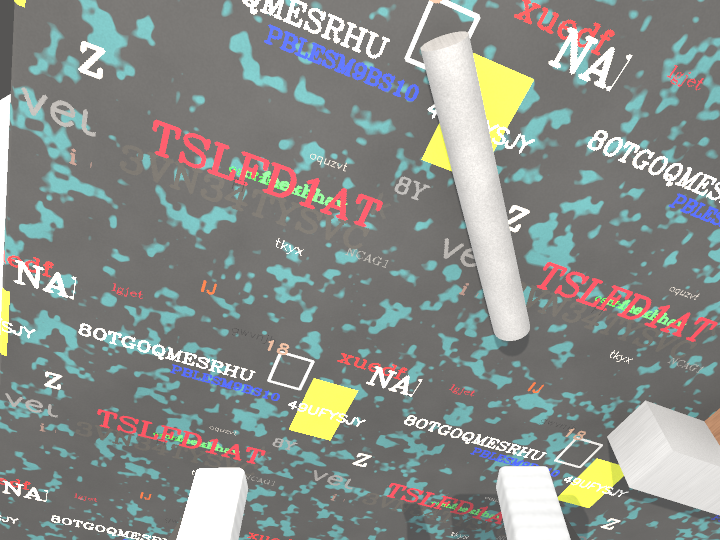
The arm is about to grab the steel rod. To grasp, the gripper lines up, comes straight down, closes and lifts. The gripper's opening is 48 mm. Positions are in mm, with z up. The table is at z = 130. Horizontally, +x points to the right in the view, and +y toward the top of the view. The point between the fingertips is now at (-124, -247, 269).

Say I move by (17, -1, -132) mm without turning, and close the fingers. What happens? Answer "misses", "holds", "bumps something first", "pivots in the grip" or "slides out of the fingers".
bumps something first
